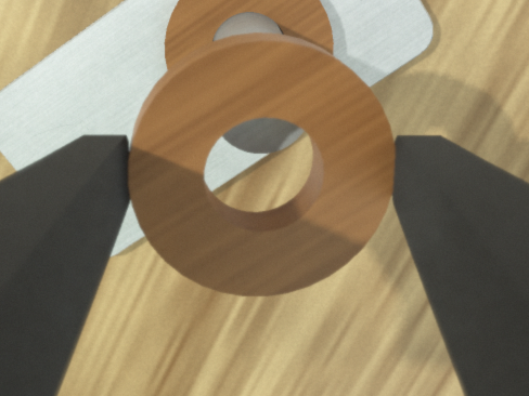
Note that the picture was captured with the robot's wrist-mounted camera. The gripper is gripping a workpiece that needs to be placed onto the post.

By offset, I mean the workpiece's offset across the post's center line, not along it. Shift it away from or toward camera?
Toward
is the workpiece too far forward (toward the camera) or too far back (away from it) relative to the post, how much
too far back, 5.6 mm
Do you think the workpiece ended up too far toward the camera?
No
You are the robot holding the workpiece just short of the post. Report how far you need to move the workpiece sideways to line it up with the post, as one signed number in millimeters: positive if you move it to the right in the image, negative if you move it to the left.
+2.2 mm
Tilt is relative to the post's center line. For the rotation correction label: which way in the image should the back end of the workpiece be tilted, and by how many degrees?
Left, 4.7°
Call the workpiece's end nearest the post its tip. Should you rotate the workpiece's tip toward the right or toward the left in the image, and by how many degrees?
Toward the right, 4.7°
